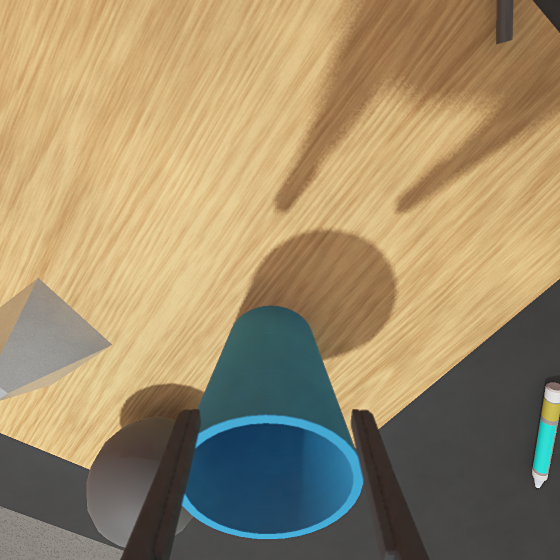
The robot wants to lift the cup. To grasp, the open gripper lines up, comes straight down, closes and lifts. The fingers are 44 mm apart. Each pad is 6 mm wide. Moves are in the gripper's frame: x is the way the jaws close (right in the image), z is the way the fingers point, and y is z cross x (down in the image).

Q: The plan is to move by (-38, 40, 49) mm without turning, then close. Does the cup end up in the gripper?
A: Yes.
